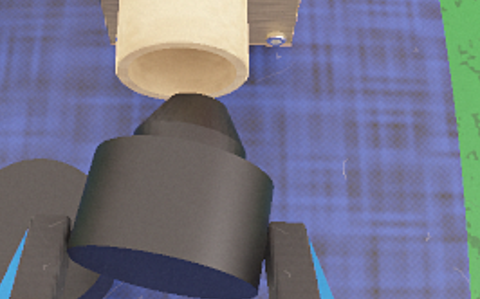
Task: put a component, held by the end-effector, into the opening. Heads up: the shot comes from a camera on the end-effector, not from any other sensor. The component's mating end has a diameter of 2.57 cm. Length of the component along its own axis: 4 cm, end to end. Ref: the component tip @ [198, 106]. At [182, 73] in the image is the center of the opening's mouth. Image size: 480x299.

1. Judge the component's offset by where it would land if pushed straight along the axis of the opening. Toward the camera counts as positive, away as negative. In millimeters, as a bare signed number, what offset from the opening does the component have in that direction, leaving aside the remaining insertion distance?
4.1
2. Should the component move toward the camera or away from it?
away
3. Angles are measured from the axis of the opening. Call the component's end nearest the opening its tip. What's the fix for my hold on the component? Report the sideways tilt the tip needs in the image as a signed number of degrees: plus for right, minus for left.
-10.3°
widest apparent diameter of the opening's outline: 109 px
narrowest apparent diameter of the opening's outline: 49 px
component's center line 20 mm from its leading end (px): [180, 188]
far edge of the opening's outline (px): [182, 96]
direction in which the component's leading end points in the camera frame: [0.22, -0.93, 0.28]
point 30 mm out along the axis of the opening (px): [179, 193]
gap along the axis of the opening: 10.3 mm
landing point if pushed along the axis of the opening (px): [198, 66]
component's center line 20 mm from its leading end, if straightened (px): [197, 189]
